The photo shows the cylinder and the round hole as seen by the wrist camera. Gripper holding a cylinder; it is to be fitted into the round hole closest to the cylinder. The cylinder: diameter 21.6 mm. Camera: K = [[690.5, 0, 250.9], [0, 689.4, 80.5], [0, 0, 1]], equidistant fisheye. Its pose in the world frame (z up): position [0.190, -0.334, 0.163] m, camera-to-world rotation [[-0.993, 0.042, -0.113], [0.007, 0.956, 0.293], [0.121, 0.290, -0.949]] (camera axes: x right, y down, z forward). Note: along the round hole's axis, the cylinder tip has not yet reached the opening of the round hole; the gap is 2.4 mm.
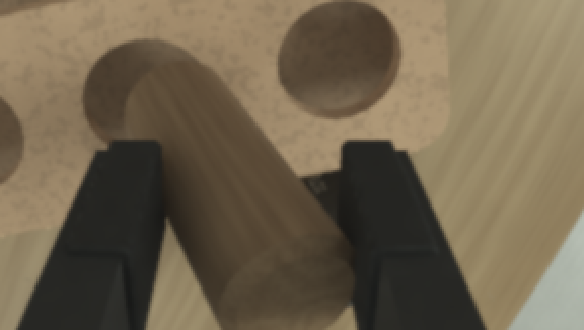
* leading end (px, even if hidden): [174, 105]
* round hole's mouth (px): [147, 100]
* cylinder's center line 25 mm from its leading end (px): [215, 173]
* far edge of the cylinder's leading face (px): [174, 142]
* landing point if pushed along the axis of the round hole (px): [174, 100]
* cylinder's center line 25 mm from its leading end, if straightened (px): [180, 167]

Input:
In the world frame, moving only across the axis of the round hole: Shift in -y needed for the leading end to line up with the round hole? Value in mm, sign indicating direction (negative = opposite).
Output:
0.3

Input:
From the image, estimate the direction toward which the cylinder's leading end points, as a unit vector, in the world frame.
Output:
[0.26, -0.18, -0.95]

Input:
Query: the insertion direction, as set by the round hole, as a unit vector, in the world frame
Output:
[0.02, -0.10, -0.99]

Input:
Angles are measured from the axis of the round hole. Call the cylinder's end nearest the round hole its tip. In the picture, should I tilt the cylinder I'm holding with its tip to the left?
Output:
No

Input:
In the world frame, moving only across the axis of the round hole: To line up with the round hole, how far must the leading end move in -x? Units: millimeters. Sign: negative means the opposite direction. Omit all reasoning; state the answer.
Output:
-5.4

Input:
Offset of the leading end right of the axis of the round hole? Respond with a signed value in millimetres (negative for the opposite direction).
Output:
5.4

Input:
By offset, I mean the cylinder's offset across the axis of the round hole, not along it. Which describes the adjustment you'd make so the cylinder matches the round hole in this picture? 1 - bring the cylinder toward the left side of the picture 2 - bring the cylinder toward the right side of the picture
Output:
1

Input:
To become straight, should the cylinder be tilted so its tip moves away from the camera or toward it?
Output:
It should be tilted so its tip moves away from the camera.

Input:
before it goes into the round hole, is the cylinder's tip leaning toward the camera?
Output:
yes
